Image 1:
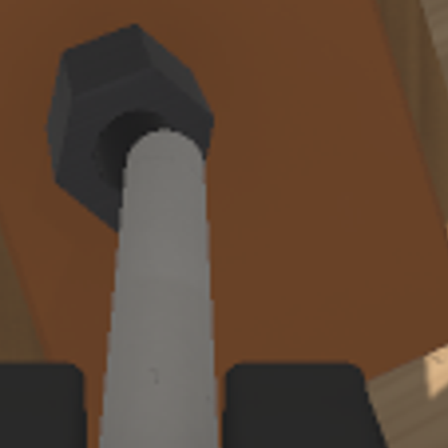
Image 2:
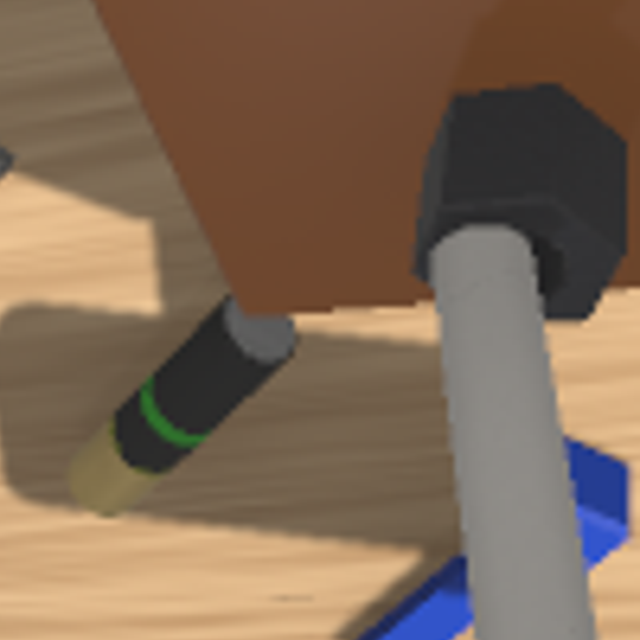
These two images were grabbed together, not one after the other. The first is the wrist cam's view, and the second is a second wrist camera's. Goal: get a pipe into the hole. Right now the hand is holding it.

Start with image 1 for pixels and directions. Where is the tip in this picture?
(165, 169)
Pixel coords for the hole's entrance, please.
(136, 151)
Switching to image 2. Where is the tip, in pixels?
(481, 258)
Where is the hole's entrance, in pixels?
(515, 267)
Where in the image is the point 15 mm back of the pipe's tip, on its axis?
(506, 434)
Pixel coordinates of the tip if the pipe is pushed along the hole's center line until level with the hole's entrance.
(482, 250)
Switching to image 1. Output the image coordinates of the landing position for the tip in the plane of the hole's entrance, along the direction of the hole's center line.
(163, 165)
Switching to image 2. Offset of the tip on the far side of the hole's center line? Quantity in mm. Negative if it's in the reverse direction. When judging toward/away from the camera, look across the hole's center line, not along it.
-2
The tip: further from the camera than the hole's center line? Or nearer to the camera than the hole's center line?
nearer
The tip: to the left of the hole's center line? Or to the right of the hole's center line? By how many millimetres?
3 mm left
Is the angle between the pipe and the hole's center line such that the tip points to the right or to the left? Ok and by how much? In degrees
11° left
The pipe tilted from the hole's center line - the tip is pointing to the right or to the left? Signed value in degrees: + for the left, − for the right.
11
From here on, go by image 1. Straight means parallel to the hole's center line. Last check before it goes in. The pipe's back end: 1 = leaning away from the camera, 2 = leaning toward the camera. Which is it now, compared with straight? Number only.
2
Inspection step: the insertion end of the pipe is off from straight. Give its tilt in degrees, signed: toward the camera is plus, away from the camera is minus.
-4°
